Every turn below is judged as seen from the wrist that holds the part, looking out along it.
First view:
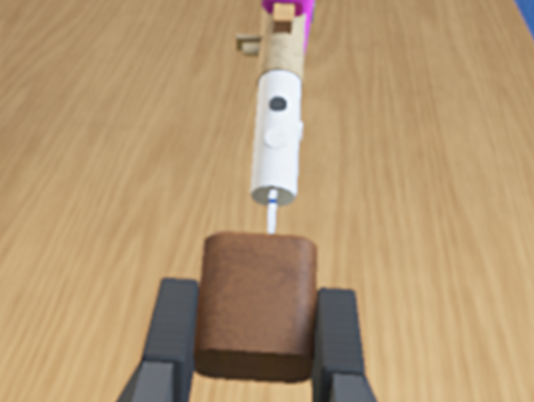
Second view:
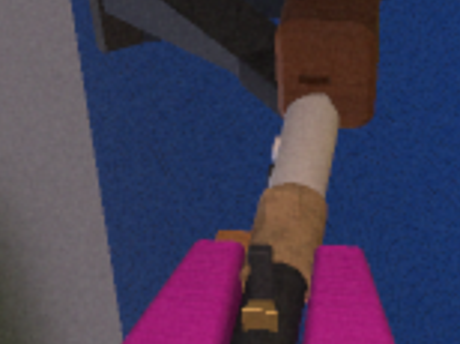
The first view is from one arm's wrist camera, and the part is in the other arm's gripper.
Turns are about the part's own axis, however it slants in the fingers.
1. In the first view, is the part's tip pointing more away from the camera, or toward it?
toward
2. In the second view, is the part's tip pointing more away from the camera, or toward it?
away
